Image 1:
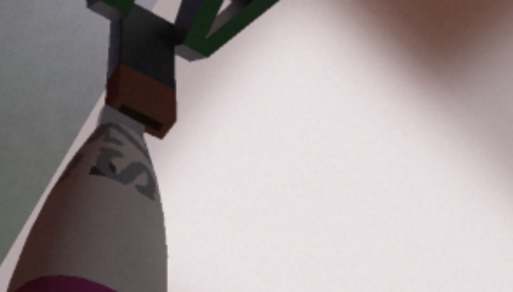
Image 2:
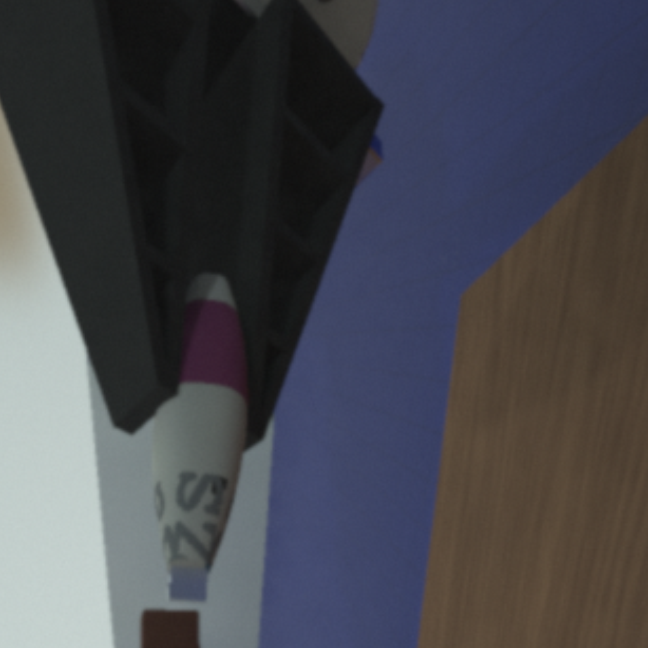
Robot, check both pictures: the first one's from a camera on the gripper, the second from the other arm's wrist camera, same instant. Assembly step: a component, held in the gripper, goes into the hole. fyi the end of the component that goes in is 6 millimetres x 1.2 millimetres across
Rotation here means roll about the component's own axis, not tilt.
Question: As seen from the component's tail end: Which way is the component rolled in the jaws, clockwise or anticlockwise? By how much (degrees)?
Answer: Clockwise, 31.9°
